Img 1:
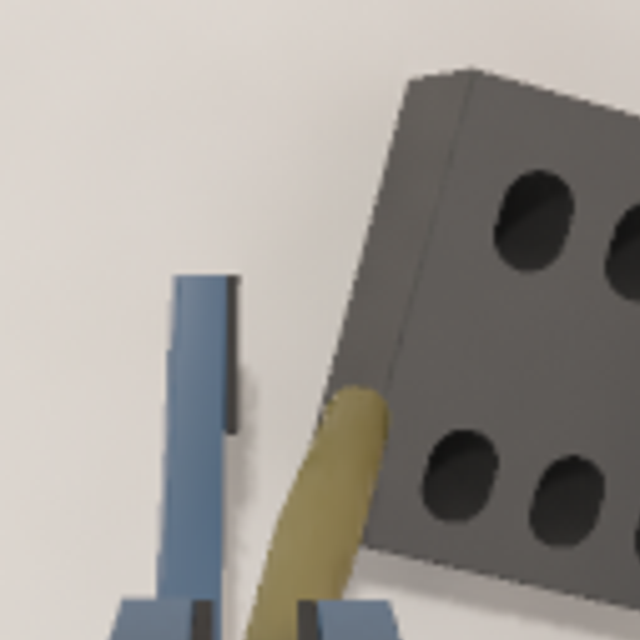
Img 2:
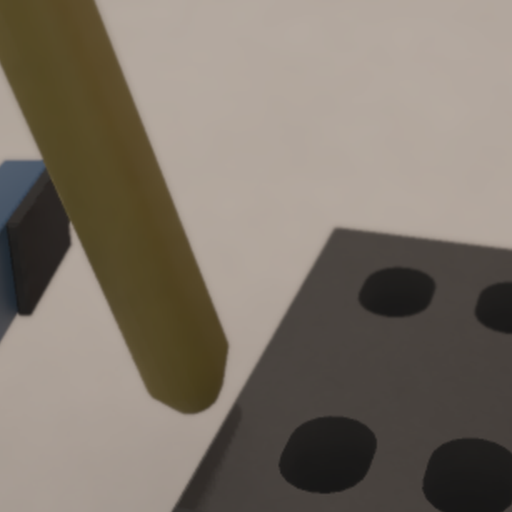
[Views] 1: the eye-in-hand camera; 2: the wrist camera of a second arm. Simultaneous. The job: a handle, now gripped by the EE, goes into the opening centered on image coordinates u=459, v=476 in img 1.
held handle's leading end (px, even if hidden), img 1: x=357, y=424
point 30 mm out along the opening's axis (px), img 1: x=520, y=522
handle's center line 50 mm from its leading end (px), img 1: x=320, y=528
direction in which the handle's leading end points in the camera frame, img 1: [0.13, -0.35, 0.93]
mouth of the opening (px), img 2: x=328, y=453
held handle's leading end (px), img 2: x=199, y=393
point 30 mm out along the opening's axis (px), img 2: x=327, y=198
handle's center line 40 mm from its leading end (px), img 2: x=63, y=67
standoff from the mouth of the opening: 2 mm
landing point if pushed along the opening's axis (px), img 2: x=201, y=409
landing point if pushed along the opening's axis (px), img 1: x=354, y=421
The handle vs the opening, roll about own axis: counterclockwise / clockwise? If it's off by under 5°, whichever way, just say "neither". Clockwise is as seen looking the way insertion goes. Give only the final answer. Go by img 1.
neither
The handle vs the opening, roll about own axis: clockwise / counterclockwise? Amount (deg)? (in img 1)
counterclockwise, 3°
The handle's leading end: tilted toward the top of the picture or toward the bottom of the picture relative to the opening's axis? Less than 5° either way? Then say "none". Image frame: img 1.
none
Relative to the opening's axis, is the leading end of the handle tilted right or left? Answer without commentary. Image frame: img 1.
right
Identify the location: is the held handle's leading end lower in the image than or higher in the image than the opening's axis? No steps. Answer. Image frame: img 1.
higher
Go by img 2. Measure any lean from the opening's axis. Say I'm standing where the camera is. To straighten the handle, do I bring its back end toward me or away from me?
Away
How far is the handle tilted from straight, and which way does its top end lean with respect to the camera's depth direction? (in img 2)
3 degrees, top end toward the camera
